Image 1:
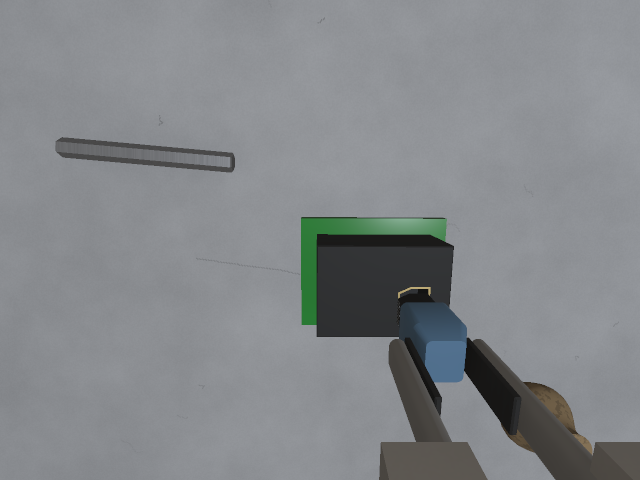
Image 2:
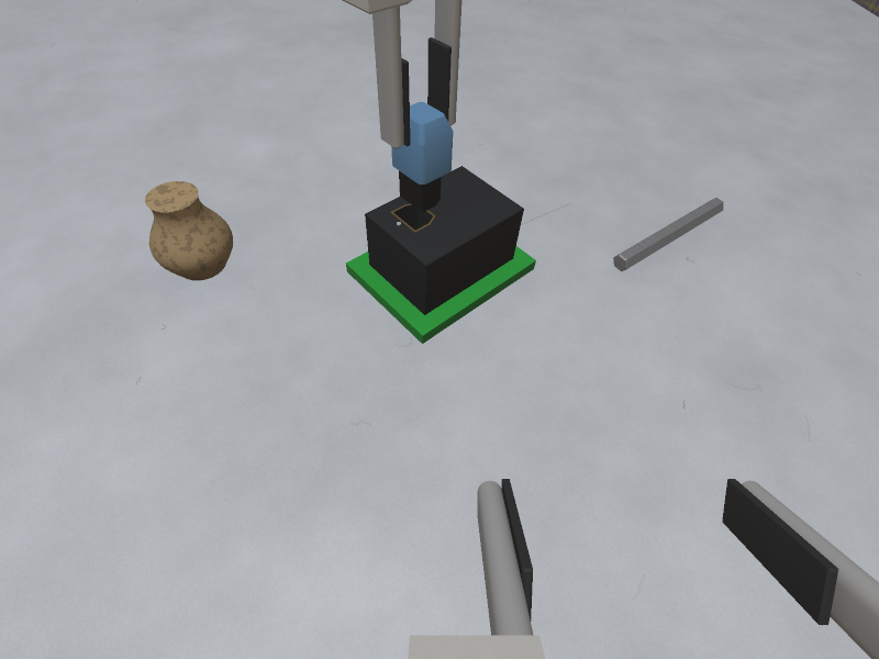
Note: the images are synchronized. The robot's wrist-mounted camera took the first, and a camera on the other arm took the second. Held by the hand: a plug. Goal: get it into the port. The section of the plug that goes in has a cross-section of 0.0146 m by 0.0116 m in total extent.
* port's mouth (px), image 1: (413, 305)
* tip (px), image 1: (411, 310)
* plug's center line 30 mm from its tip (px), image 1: (437, 349)
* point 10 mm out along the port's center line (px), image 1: (420, 314)
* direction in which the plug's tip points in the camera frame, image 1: [0.00, -0.21, 0.98]
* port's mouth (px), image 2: (414, 215)
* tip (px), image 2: (421, 199)
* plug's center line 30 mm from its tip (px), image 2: (421, 131)
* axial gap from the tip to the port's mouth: 7.6 mm
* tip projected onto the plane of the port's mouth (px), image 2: (421, 214)
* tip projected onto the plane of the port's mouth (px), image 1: (406, 303)
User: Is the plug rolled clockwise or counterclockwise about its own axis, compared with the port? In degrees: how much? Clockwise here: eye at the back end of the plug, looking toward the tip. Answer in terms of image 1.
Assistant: 0°
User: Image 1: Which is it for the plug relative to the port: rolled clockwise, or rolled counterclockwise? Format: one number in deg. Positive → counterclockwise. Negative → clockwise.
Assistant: 0
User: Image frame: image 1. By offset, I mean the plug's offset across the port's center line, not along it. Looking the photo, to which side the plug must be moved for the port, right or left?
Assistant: Right
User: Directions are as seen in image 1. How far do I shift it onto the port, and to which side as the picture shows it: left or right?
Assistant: 2.9 mm to the right
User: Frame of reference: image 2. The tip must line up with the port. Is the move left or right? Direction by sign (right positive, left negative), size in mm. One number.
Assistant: -2.8
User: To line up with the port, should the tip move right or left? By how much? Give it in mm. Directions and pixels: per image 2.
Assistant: left, 2.8 mm
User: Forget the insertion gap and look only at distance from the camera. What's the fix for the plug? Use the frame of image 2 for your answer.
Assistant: Move it toward the camera.
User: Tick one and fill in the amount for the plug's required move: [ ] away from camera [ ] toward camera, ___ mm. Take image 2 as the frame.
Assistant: Toward camera, 1.2 mm
